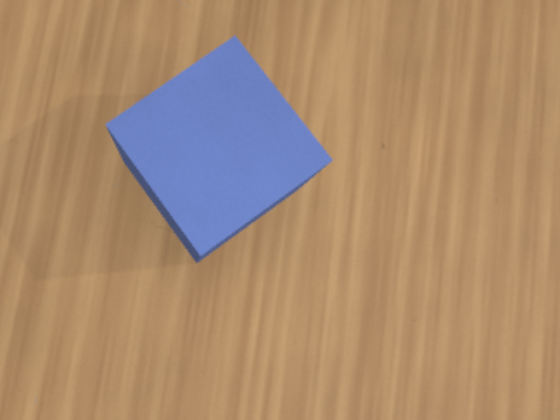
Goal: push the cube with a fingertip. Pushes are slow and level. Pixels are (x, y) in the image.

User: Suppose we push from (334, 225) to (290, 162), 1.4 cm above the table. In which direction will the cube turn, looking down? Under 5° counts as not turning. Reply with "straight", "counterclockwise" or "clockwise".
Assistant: counterclockwise
